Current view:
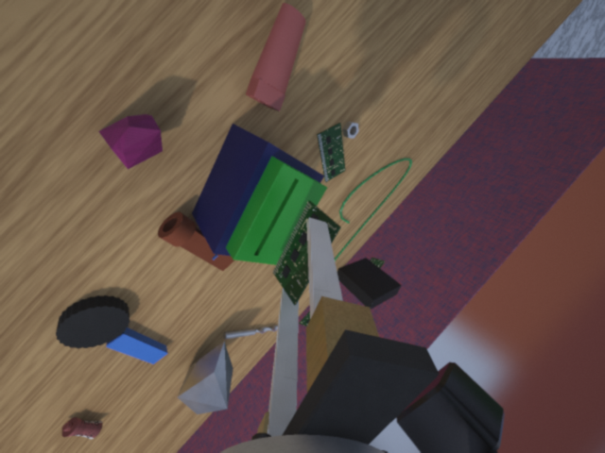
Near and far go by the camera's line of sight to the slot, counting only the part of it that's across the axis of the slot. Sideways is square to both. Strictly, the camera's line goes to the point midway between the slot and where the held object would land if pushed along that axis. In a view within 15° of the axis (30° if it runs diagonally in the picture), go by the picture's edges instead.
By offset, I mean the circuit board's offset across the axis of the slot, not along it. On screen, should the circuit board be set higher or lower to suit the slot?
higher

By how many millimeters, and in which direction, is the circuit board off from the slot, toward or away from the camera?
10.2 mm away from the camera

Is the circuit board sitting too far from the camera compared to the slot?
Yes

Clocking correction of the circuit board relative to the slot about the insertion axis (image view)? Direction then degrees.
CW 7.4 deg

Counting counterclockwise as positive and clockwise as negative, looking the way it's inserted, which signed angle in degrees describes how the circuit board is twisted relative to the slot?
7.4°

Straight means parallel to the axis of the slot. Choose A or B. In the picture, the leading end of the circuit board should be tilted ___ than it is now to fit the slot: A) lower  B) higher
A

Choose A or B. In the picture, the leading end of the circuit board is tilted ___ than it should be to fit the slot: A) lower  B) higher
B

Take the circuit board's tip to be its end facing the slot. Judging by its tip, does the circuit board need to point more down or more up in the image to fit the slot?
down

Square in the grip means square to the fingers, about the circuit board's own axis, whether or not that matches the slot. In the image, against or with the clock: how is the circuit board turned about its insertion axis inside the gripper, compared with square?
with the clock

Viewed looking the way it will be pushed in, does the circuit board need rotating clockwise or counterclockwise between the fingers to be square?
counterclockwise
